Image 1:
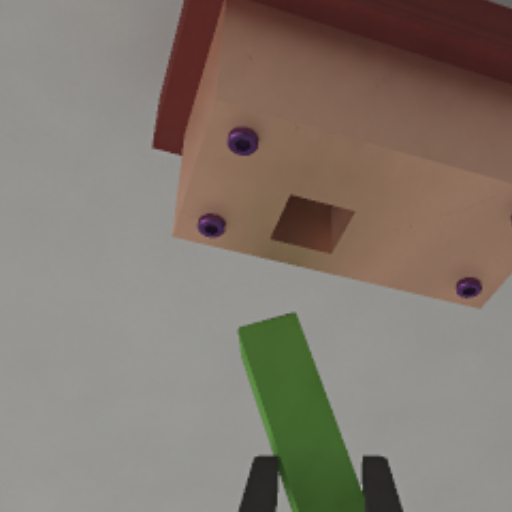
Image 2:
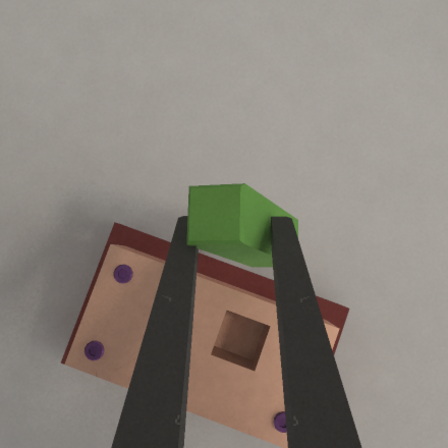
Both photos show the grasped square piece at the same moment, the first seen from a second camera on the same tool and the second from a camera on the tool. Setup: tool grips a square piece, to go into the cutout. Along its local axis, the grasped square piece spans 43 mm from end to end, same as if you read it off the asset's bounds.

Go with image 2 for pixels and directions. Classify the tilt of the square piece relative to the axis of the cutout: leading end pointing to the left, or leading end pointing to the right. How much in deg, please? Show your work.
Leading end at (276, 244)
30 mm back along its center line: (236, 224)
If it were straight, that would be at (286, 241)
The difference has a component of 49.2 px to the left
At about 5.17 px/mm, that's 49.2 / 5.17 = 9.5 mm
Its back end leans asin(9.5 / 30) = 18° that way, so its leading end points to the right
Answer: 18 degrees right
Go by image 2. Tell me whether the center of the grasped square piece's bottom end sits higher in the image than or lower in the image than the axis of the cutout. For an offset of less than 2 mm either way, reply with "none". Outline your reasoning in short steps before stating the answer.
Leading end at (276, 244), cutout at (240, 340)
Gap along the axis ≈ 5.5 mm
Pushed straight in, it lands at (274, 244)
Its miss has a component of 95.9 px toward the top of the picture
Scale that way ≈ 4.27 px/mm
Offset = 95.9 / 4.27 = 22.5 mm
Answer: higher
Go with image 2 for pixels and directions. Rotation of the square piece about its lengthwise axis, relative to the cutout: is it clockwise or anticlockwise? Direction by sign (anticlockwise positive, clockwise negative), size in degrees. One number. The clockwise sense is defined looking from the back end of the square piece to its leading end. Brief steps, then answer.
Across its leading end, its midline runs from (276, 264) to (276, 223)
Matched to the cutout, that would run from (269, 263) to (283, 224)
So it's rolled about 20° anticlockwise
Answer: 20
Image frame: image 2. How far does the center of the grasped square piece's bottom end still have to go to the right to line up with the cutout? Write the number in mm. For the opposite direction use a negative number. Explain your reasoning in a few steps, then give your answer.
Leading end at (276, 244), cutout at (240, 340)
Gap along the axis ≈ 5.5 mm
Pushed straight in, it lands at (274, 244)
Its miss has a component of 34.9 px to the right
Scale that way ≈ 4.2 px/mm
Offset = 34.9 / 4.2 = 8.3 mm
Answer: -8.3
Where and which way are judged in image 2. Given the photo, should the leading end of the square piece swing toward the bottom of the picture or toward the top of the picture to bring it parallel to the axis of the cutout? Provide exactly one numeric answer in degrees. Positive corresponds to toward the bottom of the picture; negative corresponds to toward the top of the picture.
-6
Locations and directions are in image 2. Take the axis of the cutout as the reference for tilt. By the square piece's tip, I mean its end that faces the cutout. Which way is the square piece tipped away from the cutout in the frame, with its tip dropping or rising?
dropping
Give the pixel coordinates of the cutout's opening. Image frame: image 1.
(311, 225)
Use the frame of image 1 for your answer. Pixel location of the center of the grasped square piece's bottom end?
(267, 332)
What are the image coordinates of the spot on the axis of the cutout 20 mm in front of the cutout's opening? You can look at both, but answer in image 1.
(310, 324)
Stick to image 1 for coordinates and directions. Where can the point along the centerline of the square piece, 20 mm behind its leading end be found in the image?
(300, 428)
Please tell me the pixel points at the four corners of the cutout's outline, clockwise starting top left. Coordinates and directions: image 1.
(290, 194), (355, 211), (331, 254), (269, 239)
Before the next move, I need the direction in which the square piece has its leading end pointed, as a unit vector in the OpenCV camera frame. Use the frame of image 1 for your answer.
[-0.31, -0.86, 0.41]
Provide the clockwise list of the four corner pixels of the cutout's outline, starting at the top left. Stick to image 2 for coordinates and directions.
(226, 309), (270, 326), (254, 371), (210, 354)
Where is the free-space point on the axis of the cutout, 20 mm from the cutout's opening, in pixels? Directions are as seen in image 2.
(242, 351)
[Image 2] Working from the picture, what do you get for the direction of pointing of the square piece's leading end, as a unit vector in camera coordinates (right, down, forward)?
[0.32, 0.24, 0.92]
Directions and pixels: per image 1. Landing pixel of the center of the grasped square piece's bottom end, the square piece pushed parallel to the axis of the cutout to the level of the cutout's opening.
(268, 308)
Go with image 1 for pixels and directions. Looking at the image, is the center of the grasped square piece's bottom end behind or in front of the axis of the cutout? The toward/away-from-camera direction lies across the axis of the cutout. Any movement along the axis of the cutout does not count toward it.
behind
